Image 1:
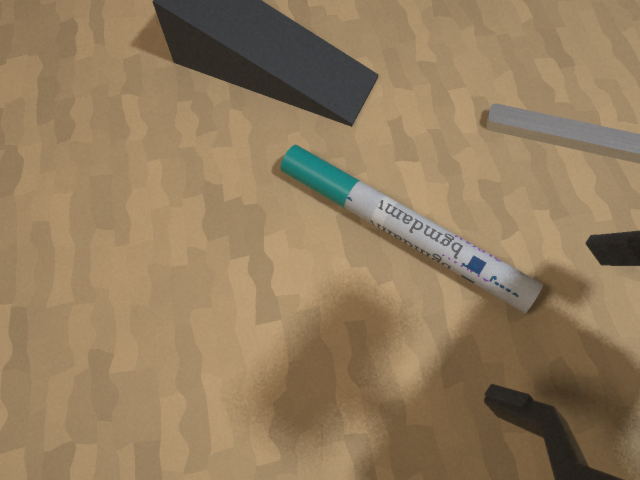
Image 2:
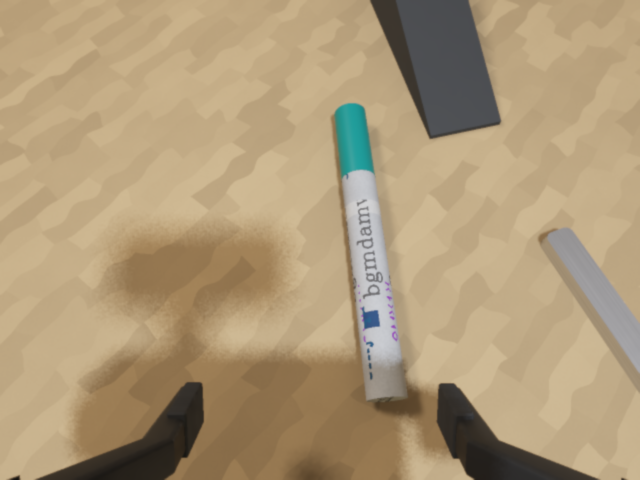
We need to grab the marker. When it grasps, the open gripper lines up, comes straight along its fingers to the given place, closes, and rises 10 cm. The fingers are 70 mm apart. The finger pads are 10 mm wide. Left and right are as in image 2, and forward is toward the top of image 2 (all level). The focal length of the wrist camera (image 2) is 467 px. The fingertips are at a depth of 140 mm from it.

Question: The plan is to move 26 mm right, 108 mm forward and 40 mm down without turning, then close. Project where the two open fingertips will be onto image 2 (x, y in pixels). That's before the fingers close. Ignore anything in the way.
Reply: (302, 172) and (449, 173)

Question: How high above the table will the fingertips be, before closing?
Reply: 10 mm

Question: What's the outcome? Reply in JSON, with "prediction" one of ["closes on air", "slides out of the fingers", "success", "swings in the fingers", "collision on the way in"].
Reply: {"prediction": "success"}

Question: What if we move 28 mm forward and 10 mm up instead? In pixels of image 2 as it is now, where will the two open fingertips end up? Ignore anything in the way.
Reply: (205, 302) and (435, 303)

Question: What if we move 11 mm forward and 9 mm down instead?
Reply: (213, 370) and (427, 371)

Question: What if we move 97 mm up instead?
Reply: (11, 302) and (631, 305)

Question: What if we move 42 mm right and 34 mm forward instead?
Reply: (340, 294) and (551, 294)

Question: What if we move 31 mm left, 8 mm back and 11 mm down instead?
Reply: (110, 432) and (333, 433)

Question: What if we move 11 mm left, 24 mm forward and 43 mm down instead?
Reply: (207, 351) and (380, 351)

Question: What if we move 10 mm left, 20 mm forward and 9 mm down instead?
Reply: (186, 343) and (395, 344)
